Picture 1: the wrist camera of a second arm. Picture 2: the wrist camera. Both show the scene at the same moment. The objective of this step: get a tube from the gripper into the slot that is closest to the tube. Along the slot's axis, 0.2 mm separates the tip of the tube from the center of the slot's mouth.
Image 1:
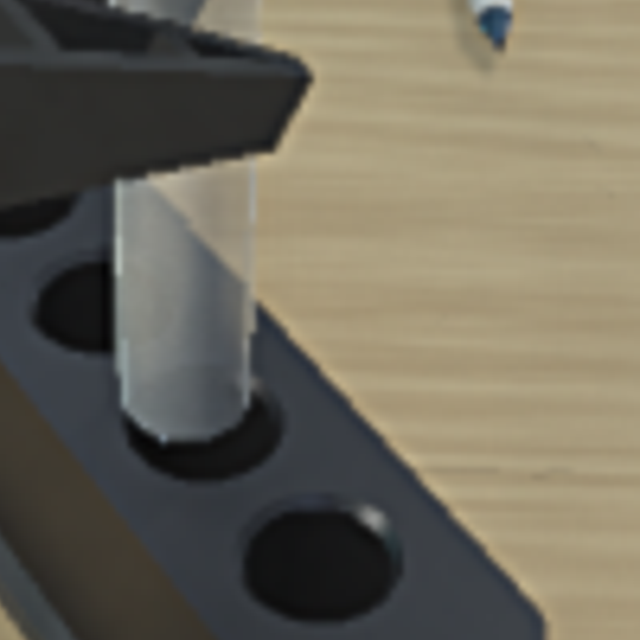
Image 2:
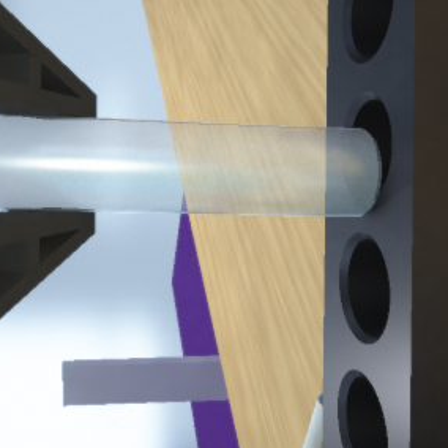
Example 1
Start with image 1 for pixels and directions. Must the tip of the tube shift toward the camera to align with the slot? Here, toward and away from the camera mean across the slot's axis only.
yes
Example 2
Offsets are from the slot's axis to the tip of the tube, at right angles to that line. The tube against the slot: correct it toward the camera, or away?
toward the camera
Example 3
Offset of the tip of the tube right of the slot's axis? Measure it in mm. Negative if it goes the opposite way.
-2.3
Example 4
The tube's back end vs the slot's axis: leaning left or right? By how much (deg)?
0 deg
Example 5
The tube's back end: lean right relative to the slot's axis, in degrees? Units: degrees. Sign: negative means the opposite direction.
0
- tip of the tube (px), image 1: (185, 397)
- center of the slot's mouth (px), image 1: (204, 421)
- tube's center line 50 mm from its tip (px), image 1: (184, 78)
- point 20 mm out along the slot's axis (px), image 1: (203, 303)
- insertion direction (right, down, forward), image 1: [-0.02, 0.71, 0.71]
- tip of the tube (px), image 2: (362, 172)
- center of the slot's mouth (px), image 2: (364, 147)
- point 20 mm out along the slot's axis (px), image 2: (254, 145)
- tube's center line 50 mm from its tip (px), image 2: (77, 164)
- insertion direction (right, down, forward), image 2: [0.99, 0.01, 0.14]
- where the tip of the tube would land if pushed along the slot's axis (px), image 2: (363, 172)
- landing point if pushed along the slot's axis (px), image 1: (185, 398)
